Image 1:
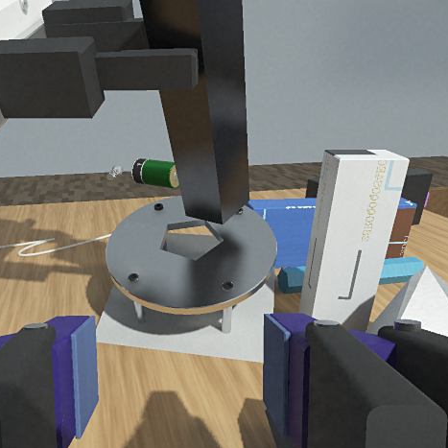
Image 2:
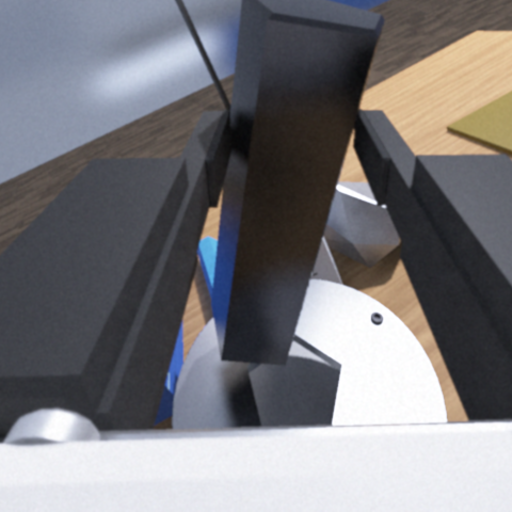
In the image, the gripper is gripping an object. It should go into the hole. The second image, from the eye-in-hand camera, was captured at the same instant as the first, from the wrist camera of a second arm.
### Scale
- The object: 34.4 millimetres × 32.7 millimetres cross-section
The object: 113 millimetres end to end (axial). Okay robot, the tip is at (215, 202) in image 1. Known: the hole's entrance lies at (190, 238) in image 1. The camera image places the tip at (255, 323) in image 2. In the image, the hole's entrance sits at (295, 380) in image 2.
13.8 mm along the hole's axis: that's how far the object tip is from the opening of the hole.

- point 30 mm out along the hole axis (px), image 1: (187, 191)
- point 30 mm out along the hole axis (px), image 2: (296, 320)
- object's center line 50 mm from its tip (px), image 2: (276, 220)
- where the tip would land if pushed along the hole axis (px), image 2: (256, 348)
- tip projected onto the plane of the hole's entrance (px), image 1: (215, 223)
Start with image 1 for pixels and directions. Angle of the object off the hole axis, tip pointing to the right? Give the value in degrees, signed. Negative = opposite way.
6
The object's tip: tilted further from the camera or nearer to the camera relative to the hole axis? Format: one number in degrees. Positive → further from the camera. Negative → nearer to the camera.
9
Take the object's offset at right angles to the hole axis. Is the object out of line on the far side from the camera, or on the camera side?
On the far side from the camera, 12.3 mm.
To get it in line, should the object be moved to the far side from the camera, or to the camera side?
To the camera side, 12.3 mm.
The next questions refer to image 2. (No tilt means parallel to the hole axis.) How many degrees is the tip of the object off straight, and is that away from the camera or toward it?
5°, away from the camera
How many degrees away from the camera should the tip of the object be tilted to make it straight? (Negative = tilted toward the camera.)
-5°
